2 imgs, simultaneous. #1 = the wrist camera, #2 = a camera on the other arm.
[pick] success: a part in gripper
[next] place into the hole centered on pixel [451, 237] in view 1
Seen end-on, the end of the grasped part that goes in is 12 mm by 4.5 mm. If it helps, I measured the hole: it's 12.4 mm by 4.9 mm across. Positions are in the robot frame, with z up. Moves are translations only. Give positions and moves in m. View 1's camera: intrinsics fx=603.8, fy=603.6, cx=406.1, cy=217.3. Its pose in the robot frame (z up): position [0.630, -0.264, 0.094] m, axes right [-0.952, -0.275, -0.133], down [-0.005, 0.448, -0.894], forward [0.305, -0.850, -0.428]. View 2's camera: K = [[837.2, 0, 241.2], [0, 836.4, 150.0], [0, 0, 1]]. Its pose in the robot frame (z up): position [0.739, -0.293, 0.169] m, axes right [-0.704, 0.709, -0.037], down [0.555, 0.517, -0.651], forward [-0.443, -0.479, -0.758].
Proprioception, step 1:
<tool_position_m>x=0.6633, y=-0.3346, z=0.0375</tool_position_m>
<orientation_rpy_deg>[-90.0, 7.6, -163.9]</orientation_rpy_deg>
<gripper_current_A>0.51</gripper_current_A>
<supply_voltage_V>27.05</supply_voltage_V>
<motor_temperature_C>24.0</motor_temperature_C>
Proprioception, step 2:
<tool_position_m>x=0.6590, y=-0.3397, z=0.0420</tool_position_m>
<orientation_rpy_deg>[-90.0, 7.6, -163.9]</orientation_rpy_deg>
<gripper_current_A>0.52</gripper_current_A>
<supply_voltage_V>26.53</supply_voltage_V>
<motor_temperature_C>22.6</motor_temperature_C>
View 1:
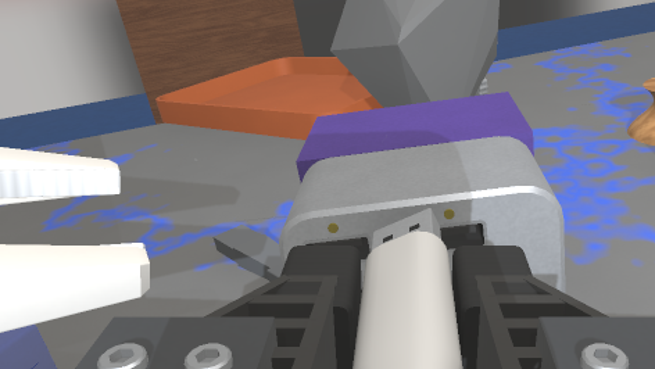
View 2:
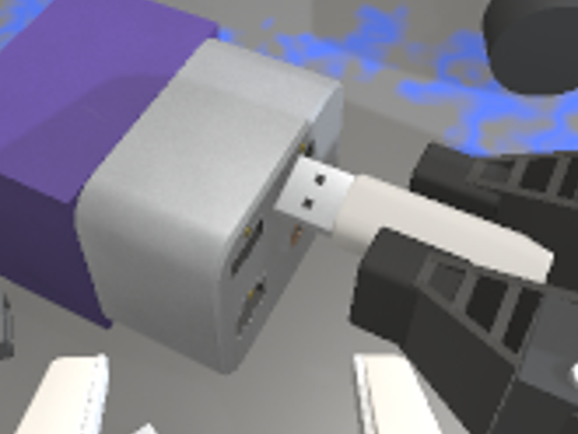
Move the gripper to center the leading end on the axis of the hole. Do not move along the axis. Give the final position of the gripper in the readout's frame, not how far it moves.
x=0.6510, y=-0.3420, z=0.0382
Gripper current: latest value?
0.52 A
